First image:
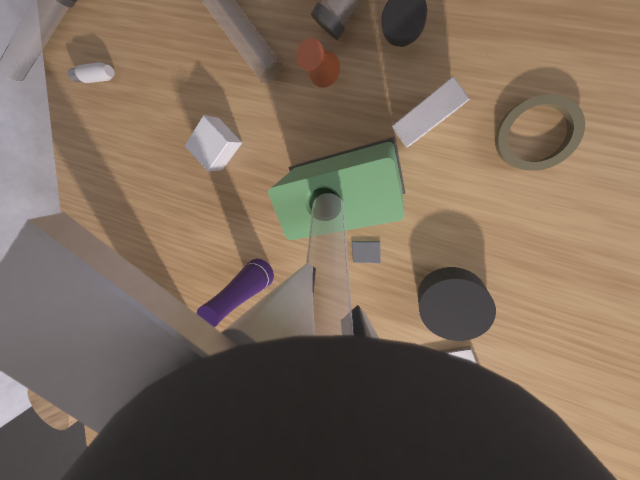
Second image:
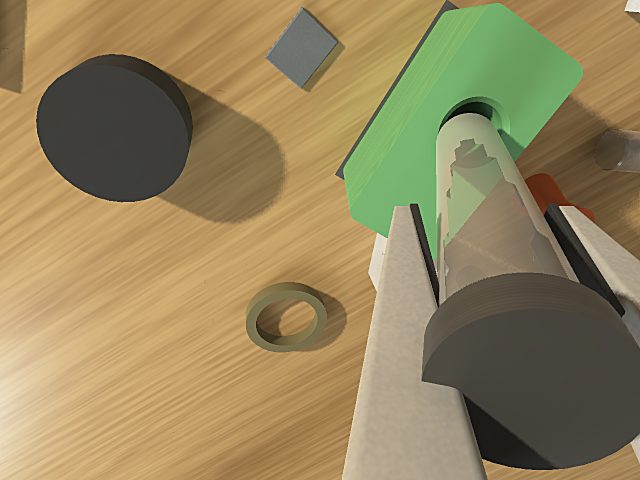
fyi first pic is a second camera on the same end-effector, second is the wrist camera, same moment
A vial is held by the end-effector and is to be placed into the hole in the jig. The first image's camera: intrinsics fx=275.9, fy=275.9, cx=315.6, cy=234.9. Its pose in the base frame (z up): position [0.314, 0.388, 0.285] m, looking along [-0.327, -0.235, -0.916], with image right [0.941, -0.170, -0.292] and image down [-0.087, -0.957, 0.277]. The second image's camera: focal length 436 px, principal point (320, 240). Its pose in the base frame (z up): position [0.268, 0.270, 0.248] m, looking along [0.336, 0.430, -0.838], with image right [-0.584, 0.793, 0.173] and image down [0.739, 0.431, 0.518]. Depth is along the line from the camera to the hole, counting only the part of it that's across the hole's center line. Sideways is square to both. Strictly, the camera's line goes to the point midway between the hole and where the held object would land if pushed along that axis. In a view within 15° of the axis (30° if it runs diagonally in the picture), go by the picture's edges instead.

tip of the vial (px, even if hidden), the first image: (328, 206)
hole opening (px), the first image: (323, 203)
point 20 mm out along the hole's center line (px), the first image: (316, 215)
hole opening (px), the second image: (473, 133)
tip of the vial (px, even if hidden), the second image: (466, 142)
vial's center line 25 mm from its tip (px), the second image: (471, 163)
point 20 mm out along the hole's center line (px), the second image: (494, 147)
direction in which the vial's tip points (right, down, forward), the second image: [0.23, -0.45, 0.87]
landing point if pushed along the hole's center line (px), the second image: (463, 140)
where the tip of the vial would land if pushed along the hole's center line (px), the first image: (329, 204)
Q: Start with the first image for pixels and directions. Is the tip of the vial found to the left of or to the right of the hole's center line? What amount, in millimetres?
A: 3.8 mm right
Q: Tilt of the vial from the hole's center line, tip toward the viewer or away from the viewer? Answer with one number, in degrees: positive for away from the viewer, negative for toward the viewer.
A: -2
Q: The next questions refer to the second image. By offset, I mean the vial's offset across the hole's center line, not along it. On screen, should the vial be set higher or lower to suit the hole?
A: higher
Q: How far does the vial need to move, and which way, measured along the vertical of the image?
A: 2.4 mm toward the top
